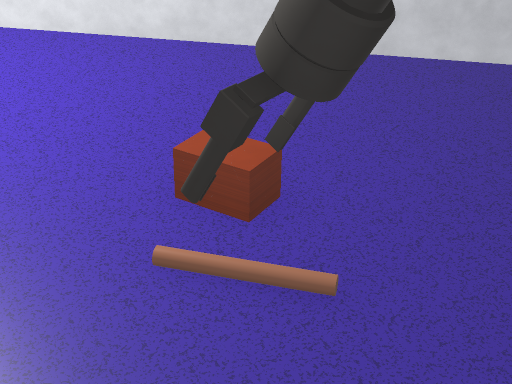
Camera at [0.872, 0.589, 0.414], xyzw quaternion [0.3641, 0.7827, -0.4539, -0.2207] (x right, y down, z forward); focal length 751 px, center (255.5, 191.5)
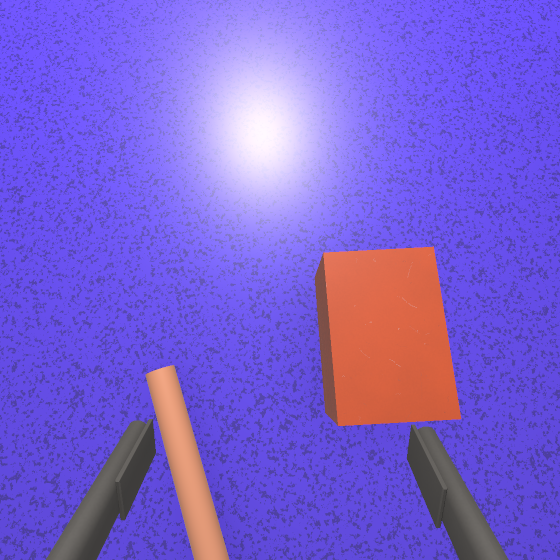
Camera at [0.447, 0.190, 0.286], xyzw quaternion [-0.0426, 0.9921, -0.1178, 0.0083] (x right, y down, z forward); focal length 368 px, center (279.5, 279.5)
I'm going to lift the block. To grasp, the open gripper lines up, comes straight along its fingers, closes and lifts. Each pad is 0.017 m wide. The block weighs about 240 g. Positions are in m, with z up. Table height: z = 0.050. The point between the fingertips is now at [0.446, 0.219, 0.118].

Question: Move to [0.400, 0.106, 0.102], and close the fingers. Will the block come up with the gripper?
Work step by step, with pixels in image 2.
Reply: Open fingertips: [282, 214] and [484, 217]
Their height above the table: 0.052 m
Way in: clear.
Between the pads: nothing. They close 0.006 m to the side of it.
Answer: No.
